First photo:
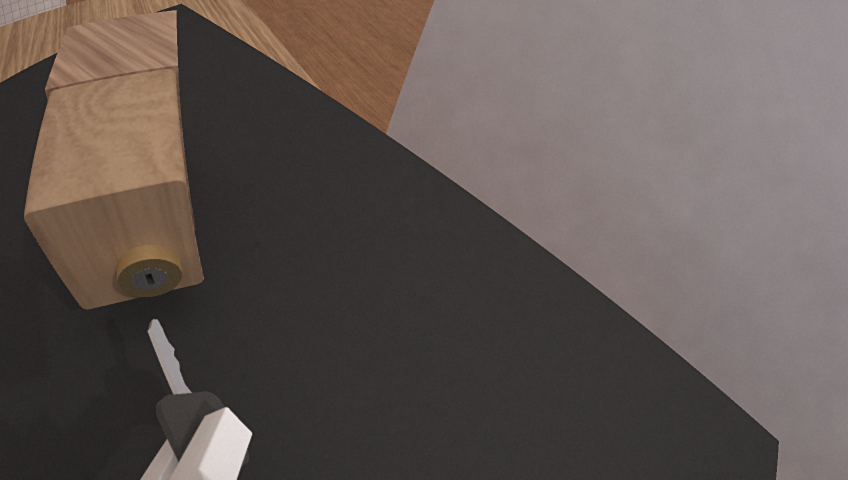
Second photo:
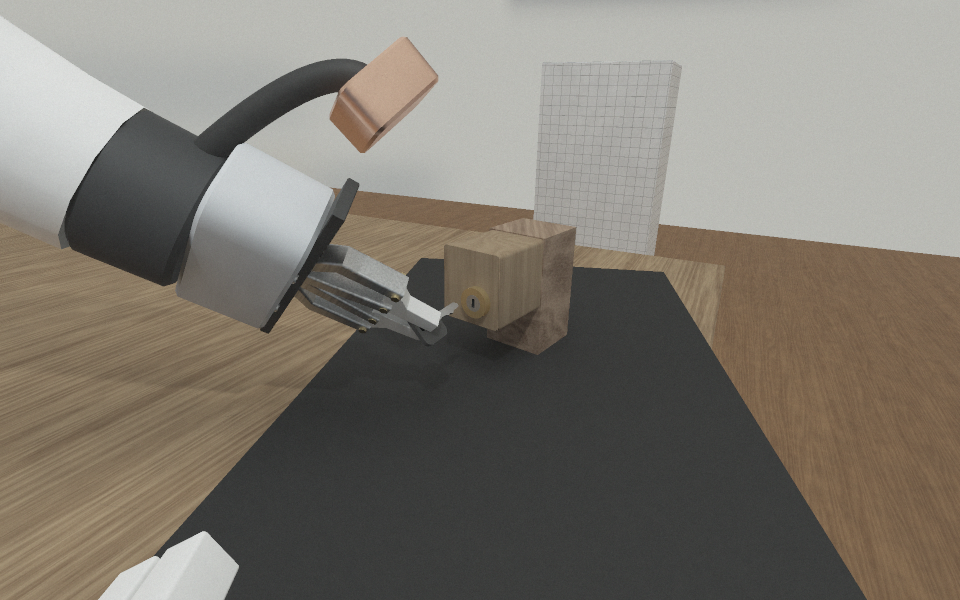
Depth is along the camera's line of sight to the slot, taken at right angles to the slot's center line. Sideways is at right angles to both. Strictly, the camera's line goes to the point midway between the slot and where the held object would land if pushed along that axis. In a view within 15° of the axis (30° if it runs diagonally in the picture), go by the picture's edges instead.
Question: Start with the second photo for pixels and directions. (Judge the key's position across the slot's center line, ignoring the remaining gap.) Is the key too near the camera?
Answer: Yes
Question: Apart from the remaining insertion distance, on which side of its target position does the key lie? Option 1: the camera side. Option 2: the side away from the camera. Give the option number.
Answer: 1
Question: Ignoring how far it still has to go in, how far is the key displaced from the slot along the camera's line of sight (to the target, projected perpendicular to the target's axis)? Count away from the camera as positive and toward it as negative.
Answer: -1.8 mm
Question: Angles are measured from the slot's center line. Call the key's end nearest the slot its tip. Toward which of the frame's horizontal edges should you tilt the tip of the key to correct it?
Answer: Toward the bottom edge
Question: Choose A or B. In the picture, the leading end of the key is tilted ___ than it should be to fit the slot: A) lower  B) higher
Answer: B
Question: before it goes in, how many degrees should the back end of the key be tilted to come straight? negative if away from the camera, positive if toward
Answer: -8.4°
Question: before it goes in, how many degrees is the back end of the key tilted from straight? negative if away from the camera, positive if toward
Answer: +8.4°
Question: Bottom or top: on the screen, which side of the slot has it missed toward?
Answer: top
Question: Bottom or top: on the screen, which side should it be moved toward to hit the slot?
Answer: bottom
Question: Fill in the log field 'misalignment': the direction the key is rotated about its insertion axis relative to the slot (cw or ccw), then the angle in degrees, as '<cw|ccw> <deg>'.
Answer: ccw 41.5
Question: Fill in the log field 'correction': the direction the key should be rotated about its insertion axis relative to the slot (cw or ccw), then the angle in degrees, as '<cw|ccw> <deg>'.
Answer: cw 41.5
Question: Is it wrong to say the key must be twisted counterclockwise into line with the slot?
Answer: Yes
